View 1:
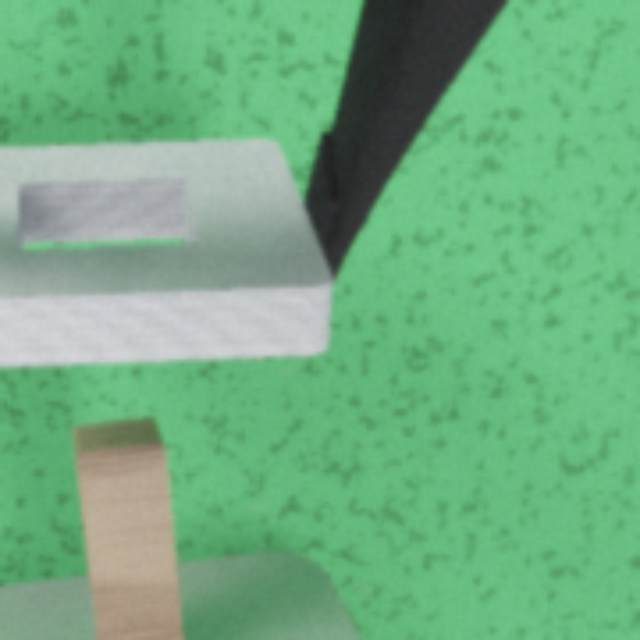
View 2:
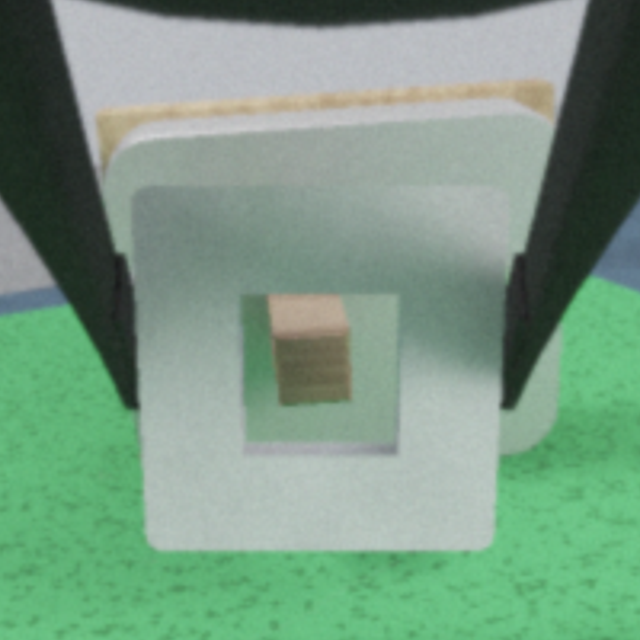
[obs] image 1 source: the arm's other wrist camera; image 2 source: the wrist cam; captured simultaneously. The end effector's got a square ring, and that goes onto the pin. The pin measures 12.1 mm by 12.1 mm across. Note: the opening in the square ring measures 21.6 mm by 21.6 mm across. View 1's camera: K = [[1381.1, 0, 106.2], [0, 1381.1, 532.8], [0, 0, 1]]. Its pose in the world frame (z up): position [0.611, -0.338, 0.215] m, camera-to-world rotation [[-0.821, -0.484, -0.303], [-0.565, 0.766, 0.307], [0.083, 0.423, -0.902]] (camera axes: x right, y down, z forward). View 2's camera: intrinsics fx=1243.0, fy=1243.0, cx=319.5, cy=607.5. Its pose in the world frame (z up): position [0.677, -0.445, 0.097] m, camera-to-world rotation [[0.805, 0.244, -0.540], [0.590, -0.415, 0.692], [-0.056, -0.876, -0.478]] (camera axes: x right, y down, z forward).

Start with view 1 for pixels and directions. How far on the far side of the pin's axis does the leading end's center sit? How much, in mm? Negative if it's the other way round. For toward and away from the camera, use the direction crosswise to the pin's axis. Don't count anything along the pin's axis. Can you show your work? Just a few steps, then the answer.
View 1: leading end at (106, 273), pin at (116, 433)
View 2: leading end at (319, 368), pin at (314, 369)
Let g be the gap along the axis, d the offset away from view 1's camera, and s the offset to the right in view 1
s ≈ 0.8 mm
In view 1 it looks 20.2 mm out along the axis: 0.93 g + 0.36 d = 20.2
In view 2 it looks 0.0 mm out along the axis: 0.31 g + 0.93 d - 0.19 s = 0.0
Solving: g = 24.9 mm, d = -8.1 mm
Final answer: -8.1
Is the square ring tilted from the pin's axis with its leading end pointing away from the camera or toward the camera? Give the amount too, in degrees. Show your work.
If it were straight, the square ring would be seen about 75° from end-on
It's seen about 66° from end-on
Its tail end leans 75 - 66 = 9° toward the camera, so its leading end points away from the camera
Final answer: away, 9°
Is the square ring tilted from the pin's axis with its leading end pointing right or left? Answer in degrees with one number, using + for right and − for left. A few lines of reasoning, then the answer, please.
Leading end at (106, 273)
10 mm back along its center line: (104, 197)
If it were straight, that would be at (98, 194)
The difference has a component of 5.7 px right
At about 8.14 px/mm, that's 5.7 / 8.14 = 0.7 mm
Its tail end leans asin(0.7 / 10) = 4° that way, so its leading end points left
Final answer: -4
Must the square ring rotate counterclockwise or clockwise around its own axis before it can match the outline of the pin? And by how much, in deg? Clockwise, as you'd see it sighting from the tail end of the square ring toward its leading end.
counterclockwise, 4°
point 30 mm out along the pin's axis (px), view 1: (94, 219)
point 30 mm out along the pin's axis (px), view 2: (328, 435)
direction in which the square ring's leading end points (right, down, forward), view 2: [0.00, -0.33, 0.94]
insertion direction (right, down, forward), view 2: [-0.07, -0.47, 0.88]
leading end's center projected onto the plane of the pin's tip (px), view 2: (308, 320)
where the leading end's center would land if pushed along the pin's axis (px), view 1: (125, 455)
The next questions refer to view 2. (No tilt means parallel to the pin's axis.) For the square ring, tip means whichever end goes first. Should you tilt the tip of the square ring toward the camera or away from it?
toward
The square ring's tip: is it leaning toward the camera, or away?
away
